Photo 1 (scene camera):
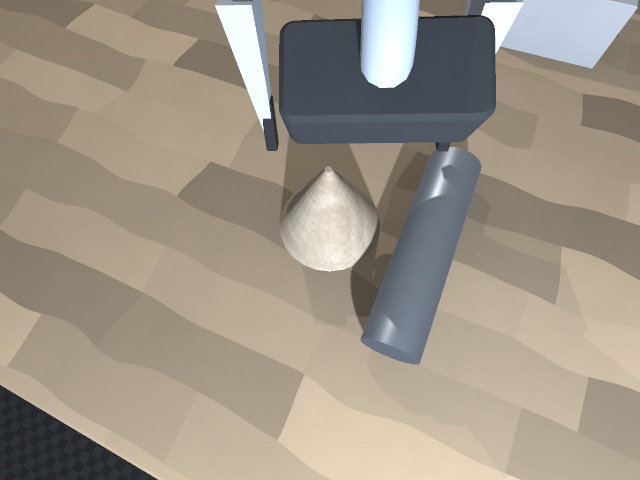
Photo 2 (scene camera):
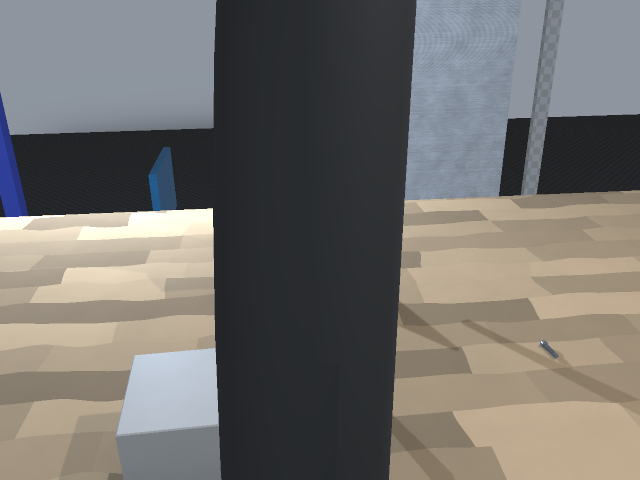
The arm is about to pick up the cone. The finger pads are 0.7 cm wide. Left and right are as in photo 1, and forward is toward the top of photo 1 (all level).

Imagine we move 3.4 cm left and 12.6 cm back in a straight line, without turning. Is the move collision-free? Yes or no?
Yes
